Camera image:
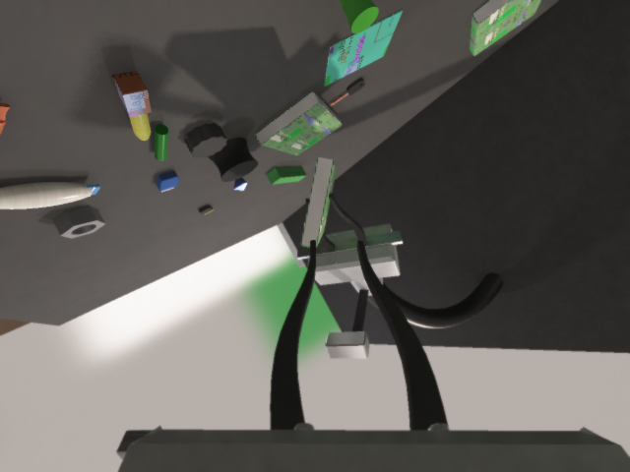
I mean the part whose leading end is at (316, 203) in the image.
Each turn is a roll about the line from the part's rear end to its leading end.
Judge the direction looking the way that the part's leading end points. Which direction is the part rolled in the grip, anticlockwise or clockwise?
Anticlockwise
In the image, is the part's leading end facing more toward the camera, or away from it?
Toward
